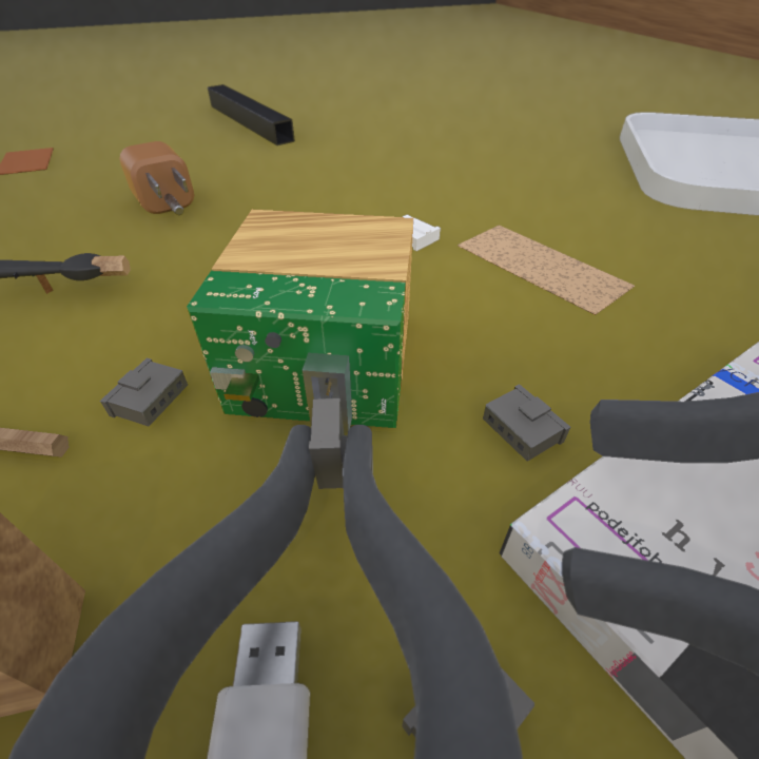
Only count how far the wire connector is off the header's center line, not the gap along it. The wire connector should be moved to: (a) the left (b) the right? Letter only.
a
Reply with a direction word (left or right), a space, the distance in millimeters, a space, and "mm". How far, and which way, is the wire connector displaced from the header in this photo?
right 2 mm
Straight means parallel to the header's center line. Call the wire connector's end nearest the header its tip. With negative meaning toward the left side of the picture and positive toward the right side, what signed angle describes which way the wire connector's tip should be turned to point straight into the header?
+9.8°
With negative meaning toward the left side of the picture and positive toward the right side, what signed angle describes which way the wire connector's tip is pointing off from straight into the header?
-9.8°
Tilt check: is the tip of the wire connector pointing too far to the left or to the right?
left
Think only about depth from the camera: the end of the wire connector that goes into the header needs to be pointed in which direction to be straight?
Away from the camera
